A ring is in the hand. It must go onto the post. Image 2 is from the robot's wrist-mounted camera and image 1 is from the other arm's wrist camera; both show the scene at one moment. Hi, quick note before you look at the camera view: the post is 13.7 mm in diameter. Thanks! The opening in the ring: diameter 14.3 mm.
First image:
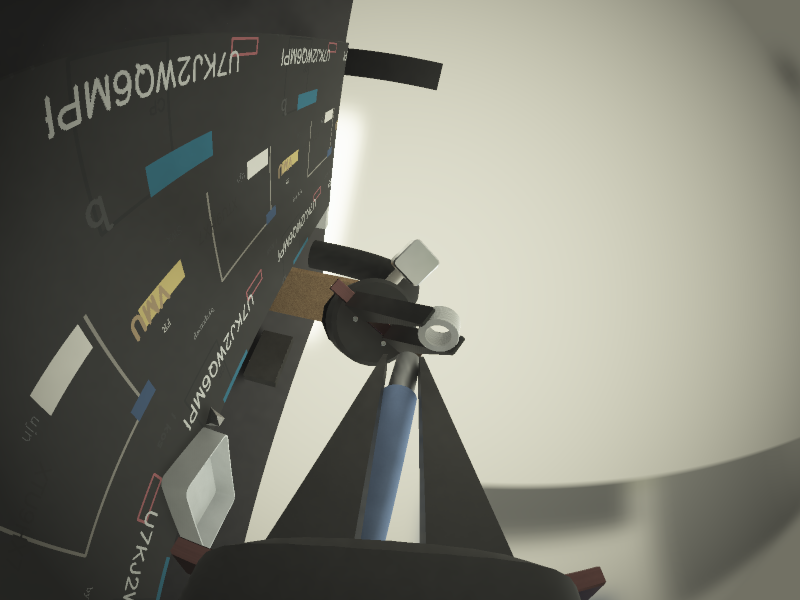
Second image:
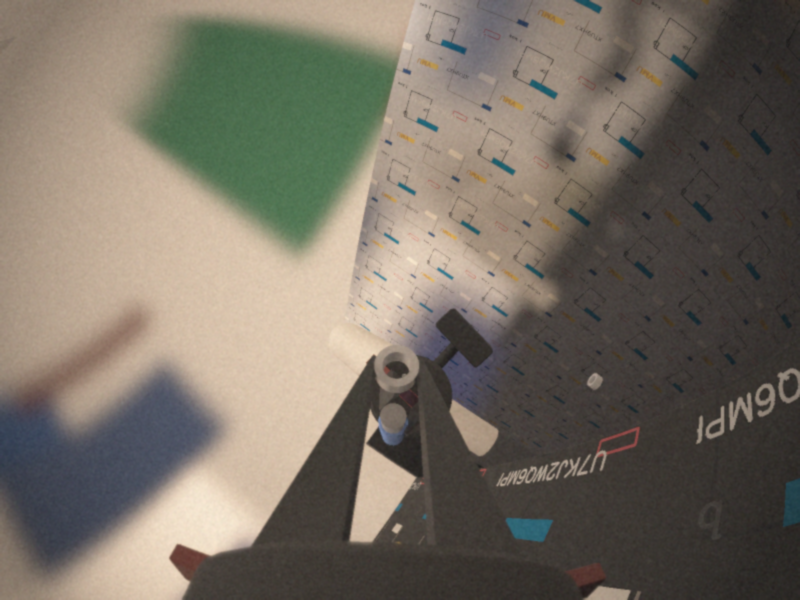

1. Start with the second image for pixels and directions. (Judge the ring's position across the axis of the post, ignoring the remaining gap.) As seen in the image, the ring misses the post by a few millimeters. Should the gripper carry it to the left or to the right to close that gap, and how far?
To the left, 1.5 mm
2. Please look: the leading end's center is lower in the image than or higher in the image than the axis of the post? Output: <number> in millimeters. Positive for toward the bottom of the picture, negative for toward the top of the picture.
-22.6
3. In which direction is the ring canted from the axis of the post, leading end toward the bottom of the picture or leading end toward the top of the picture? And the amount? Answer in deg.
3° down
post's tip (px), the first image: (408, 360)
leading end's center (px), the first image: (438, 336)
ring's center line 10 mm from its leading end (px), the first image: (440, 325)
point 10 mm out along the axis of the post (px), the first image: (411, 349)
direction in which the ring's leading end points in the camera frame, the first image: [-0.22, 0.53, -0.82]
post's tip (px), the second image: (393, 416)
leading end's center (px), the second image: (396, 373)
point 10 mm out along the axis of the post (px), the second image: (393, 413)
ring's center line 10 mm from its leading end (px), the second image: (396, 366)
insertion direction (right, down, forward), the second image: [-0.02, 0.48, 0.87]
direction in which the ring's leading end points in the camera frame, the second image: [-0.02, 0.53, 0.85]
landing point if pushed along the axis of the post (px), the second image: (396, 374)
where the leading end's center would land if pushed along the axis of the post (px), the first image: (437, 340)
